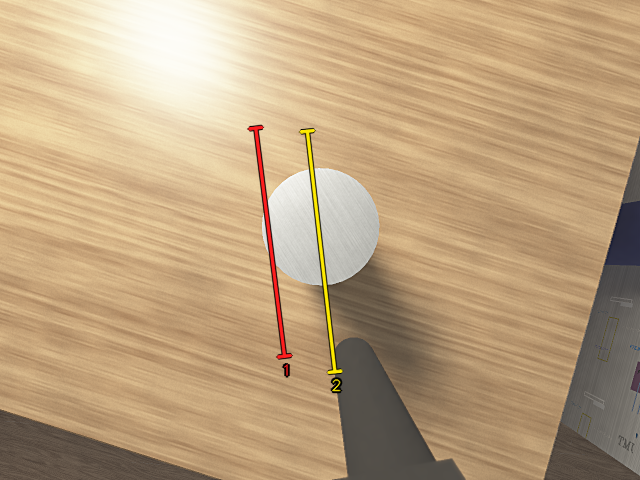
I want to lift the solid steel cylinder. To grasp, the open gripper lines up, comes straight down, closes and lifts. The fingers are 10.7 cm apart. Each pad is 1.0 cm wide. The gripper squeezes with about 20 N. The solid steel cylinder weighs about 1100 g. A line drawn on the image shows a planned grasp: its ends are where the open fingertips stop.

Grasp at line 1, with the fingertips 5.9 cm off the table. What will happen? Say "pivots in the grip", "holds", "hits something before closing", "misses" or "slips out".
slips out
